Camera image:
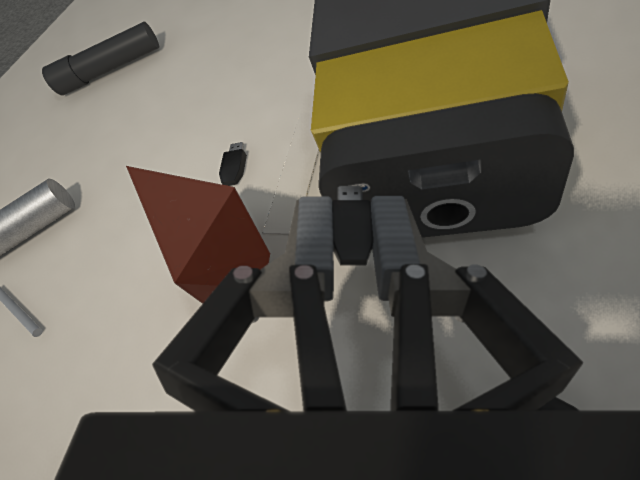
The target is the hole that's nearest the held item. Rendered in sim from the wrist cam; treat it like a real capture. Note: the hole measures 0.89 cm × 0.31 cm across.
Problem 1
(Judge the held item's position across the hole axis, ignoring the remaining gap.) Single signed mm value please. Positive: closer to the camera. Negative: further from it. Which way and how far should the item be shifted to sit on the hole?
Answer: -4.4
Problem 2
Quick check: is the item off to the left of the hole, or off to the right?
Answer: It's off to the left.
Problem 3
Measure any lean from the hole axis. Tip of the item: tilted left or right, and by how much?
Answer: Left by 3.2°
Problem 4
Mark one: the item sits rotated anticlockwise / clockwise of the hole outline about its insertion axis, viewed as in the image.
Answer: clockwise
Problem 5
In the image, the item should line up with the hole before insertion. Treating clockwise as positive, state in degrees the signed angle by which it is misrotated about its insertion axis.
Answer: +16.3°
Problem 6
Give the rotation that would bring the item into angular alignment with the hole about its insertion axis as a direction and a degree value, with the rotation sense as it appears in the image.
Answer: anticlockwise 16.3 deg
